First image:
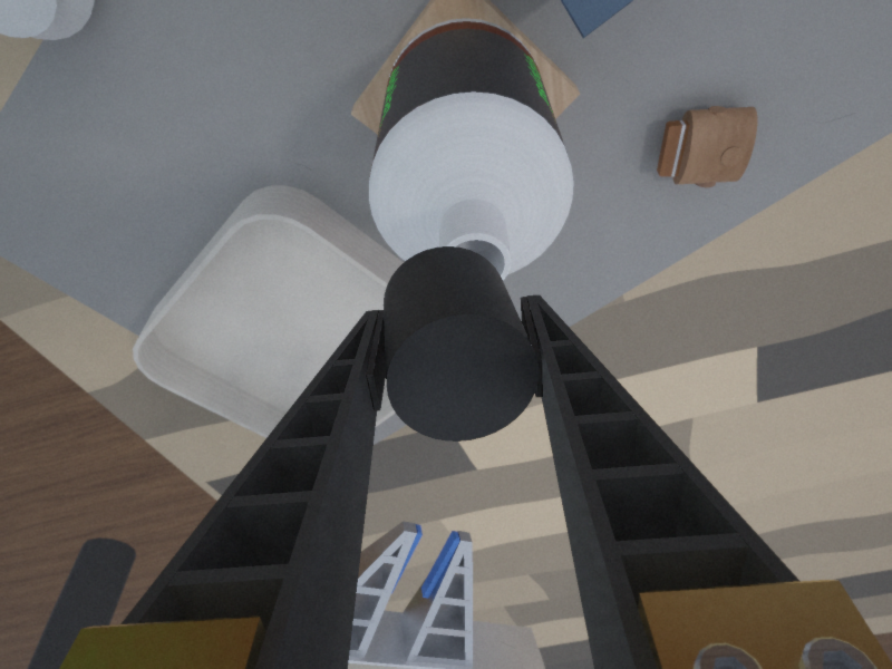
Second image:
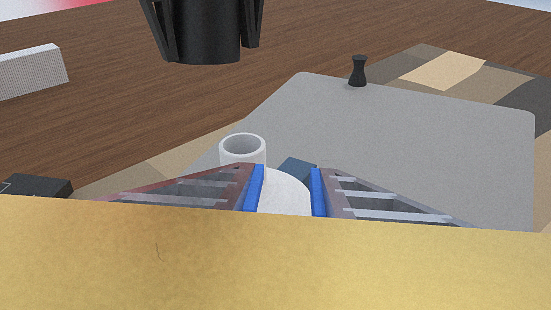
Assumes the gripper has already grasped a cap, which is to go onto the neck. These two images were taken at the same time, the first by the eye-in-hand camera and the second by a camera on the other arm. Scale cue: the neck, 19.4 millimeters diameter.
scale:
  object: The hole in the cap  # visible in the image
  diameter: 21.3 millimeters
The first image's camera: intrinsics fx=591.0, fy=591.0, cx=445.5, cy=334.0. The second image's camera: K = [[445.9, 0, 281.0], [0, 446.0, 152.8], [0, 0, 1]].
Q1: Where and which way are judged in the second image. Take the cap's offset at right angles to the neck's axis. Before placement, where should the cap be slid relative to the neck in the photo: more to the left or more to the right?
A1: It should be slid more to the right.
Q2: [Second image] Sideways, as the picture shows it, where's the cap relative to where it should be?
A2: Too far left
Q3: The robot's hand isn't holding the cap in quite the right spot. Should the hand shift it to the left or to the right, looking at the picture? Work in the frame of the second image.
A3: It should shift it to the right.
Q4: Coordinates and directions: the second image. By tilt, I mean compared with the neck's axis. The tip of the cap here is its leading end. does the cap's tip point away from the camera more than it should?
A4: no
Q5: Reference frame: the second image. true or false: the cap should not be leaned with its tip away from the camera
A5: false
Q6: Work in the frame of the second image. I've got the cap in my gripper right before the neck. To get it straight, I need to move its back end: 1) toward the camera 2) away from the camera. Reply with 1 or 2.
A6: 1
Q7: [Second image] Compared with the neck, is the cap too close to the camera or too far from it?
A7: Too far
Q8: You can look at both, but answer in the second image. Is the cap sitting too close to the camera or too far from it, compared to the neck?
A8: Too far
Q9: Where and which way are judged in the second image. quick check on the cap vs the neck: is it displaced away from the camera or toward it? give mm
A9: away from the camera, 11.3 mm
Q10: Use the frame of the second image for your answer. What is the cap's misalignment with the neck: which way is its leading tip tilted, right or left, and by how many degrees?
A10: Left, 3 degrees
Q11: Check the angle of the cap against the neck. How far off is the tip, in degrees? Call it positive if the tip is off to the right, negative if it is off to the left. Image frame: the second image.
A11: -3°
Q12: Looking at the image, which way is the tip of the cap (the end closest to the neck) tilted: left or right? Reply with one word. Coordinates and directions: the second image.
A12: left
